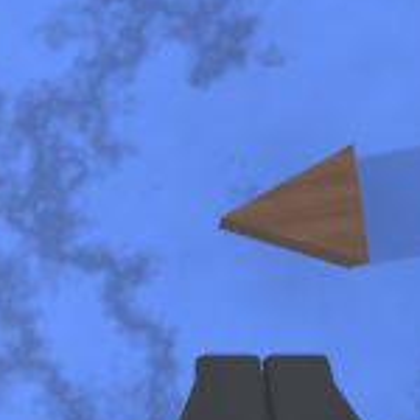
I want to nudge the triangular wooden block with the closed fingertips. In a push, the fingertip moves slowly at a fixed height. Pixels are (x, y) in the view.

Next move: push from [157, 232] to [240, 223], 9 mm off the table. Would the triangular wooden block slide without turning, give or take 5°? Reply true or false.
true
